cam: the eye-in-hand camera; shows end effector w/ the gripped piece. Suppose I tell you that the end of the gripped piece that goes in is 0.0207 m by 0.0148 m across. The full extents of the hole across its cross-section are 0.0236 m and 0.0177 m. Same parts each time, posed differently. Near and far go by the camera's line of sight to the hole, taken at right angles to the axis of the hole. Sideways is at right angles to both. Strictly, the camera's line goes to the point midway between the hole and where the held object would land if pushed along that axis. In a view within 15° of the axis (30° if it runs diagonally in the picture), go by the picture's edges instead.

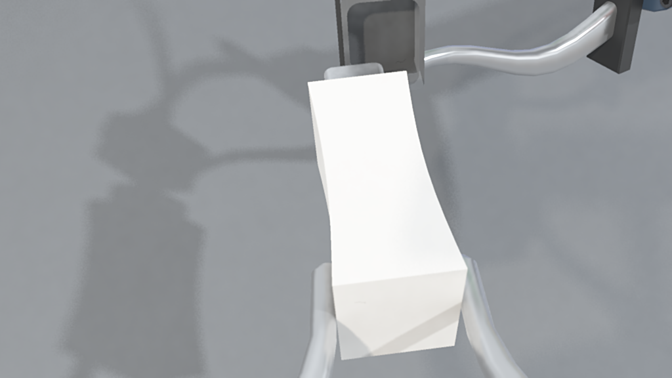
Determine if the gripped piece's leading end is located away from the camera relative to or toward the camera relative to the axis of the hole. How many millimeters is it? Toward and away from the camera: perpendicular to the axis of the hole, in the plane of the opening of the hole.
away, 11.8 mm
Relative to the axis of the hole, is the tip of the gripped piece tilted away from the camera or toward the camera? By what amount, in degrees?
toward, 9°
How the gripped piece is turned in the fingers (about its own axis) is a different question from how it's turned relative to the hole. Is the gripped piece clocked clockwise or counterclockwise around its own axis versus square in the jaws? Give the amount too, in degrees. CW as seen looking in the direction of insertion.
clockwise, 1°

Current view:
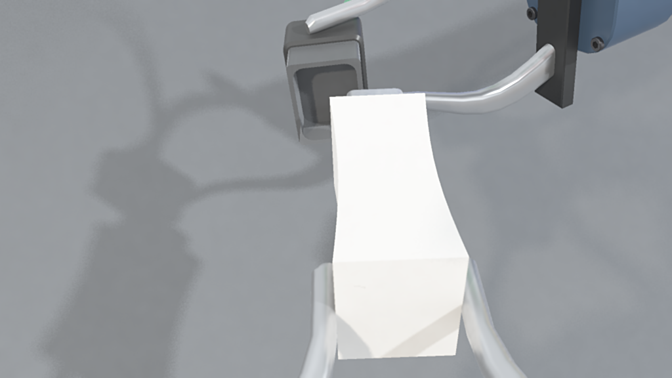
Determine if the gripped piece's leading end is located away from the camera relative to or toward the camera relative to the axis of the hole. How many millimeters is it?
away, 1.2 mm
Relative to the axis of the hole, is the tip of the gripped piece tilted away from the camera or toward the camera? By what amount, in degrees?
0°
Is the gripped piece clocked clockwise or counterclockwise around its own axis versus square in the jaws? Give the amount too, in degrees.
clockwise, 2°

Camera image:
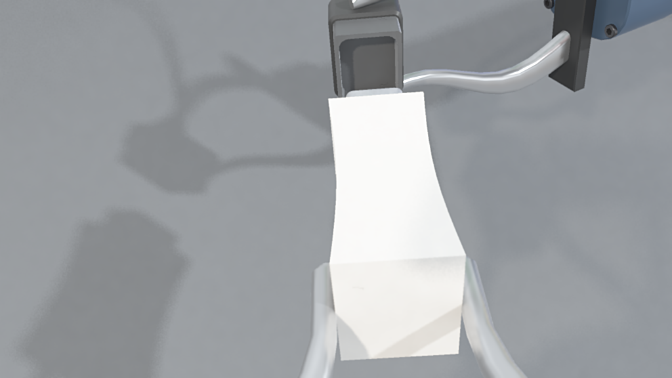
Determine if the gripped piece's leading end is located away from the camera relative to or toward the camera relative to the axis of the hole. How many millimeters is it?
0.0 mm
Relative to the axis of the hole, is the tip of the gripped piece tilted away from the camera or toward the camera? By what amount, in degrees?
0°
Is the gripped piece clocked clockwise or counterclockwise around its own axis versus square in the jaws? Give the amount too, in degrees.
0°

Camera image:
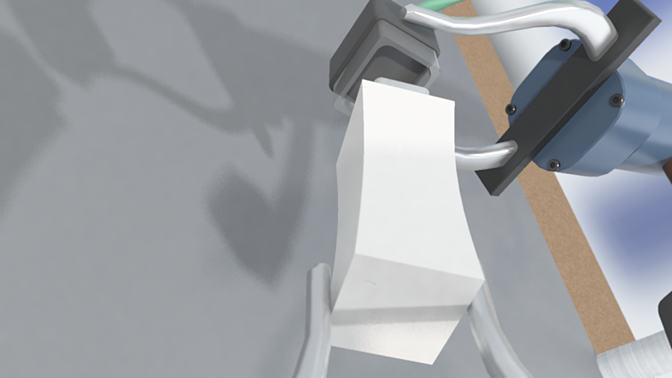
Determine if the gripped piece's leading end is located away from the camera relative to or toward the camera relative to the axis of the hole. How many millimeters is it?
away, 0.3 mm
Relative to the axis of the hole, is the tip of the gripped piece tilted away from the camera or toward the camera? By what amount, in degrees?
toward, 2°
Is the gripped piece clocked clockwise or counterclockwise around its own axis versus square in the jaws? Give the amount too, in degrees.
clockwise, 18°

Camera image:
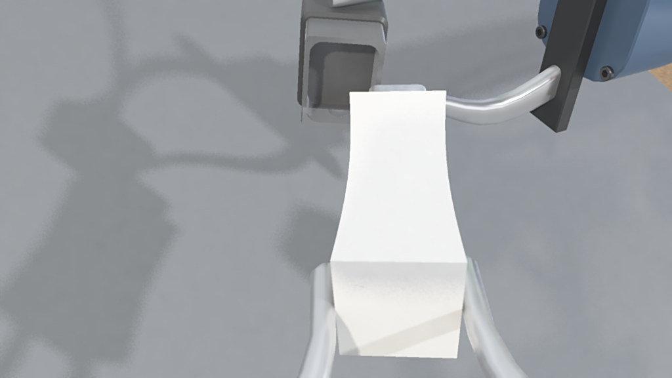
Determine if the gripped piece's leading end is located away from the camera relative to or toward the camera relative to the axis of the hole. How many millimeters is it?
away, 11.1 mm
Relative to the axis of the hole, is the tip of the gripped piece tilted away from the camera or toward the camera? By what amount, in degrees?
0°
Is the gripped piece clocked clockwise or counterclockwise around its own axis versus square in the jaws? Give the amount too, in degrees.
clockwise, 1°

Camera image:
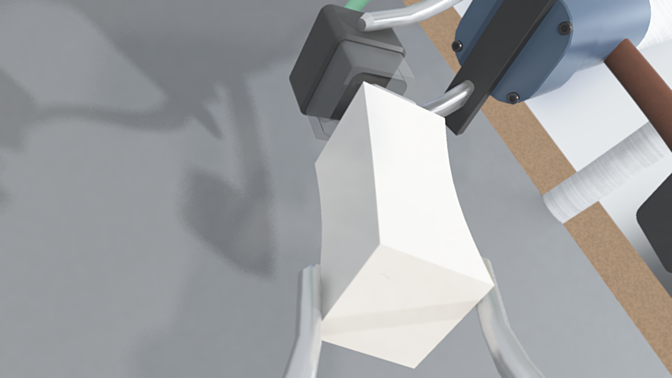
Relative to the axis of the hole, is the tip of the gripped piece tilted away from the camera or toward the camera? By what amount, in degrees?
away, 17°
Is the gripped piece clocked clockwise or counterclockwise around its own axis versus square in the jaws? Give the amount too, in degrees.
clockwise, 31°

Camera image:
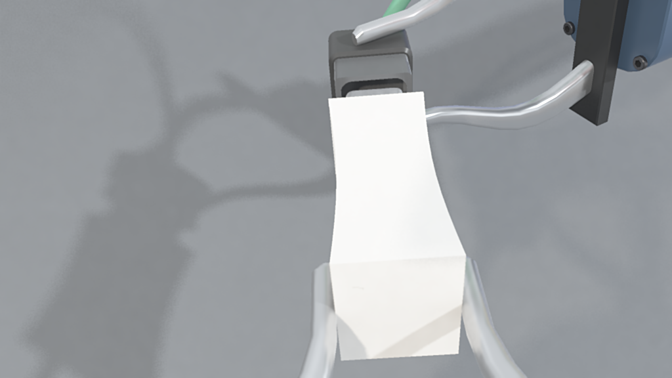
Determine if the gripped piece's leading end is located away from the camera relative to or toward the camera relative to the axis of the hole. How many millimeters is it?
0.0 mm
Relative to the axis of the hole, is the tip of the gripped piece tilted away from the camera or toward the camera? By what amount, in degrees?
0°
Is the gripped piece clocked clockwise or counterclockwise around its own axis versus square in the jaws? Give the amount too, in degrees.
0°

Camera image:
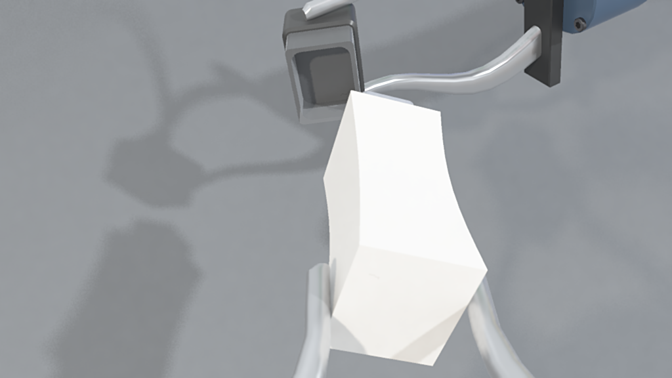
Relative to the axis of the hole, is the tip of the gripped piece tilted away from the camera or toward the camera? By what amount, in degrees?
away, 3°
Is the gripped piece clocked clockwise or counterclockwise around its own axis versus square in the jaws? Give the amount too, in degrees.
clockwise, 20°
